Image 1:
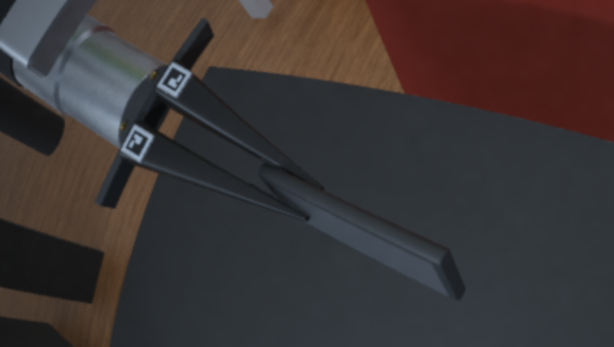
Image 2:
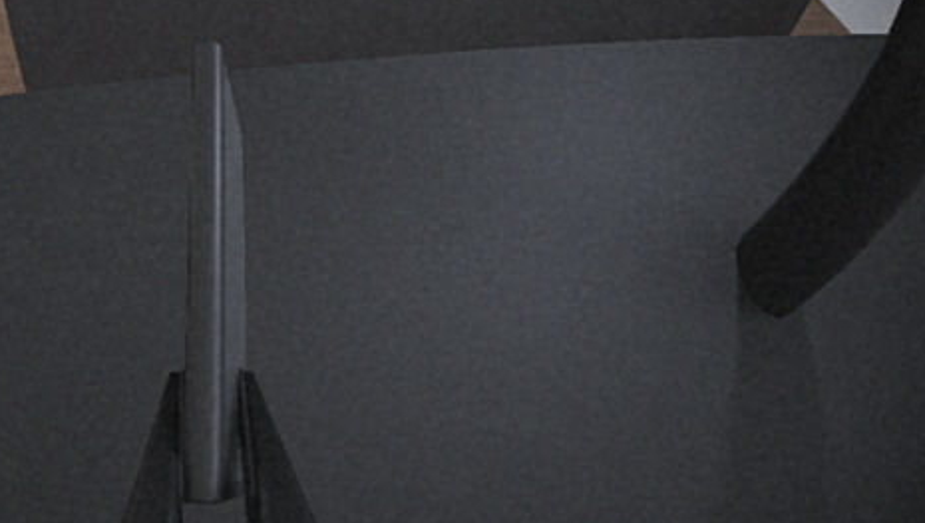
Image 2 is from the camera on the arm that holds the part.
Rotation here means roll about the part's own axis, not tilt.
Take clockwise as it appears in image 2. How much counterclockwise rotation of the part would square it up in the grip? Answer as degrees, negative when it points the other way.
-12
